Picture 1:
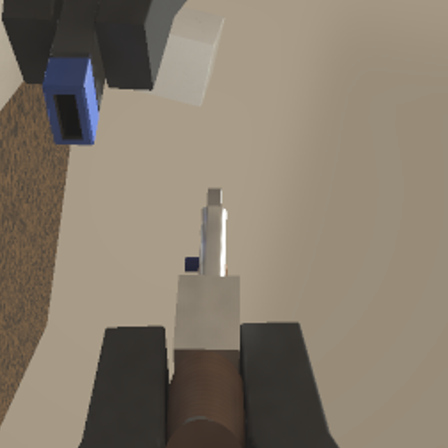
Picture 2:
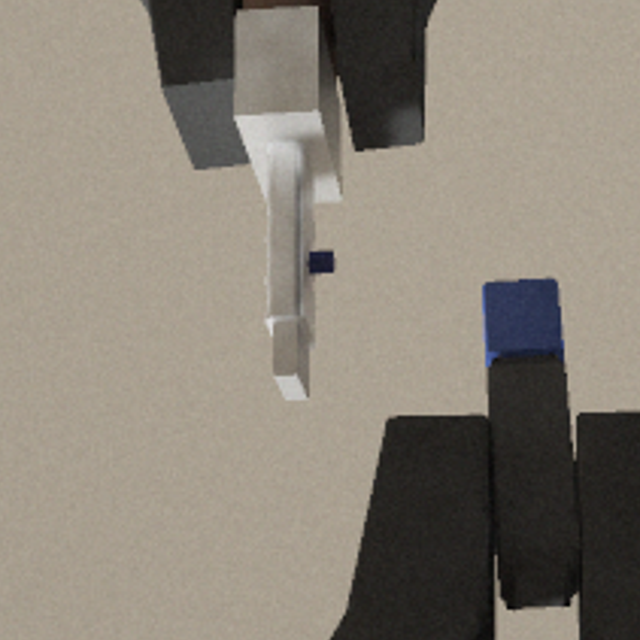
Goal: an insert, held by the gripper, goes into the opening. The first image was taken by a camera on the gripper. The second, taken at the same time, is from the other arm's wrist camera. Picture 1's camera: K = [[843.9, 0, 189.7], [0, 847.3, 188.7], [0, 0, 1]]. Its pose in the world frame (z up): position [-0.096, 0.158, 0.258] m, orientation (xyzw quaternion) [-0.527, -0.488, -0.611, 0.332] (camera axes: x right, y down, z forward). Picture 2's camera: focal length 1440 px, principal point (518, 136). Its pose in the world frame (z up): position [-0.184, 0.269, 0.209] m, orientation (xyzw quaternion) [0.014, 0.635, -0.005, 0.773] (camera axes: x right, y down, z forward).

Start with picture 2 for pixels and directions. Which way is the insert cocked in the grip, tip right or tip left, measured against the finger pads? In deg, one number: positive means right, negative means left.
-4
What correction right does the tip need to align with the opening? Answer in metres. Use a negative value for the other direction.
+0.021
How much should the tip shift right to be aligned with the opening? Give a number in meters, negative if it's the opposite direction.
+0.021
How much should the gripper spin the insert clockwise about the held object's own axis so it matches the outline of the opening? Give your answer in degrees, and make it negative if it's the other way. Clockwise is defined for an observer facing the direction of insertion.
0
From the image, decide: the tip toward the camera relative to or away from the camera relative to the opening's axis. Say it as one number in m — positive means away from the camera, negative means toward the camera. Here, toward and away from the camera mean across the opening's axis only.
+0.019
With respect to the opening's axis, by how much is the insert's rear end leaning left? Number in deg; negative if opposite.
+1
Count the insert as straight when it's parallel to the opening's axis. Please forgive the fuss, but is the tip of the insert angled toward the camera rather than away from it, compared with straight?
No
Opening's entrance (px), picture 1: (68, 118)
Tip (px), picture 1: (214, 206)
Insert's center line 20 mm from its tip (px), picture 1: (211, 300)
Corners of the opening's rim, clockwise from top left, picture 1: (55, 96), (73, 96), (80, 138), (63, 138)
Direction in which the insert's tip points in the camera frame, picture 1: [0.05, -0.68, 0.73]
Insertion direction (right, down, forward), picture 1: [0.05, -0.76, 0.65]
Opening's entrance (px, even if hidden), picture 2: (519, 311)
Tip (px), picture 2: (291, 388)
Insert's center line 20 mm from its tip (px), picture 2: (291, 201)
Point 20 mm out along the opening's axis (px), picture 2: (506, 120)
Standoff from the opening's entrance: 0.002 m
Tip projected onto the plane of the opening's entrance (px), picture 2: (291, 407)
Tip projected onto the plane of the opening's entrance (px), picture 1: (215, 197)
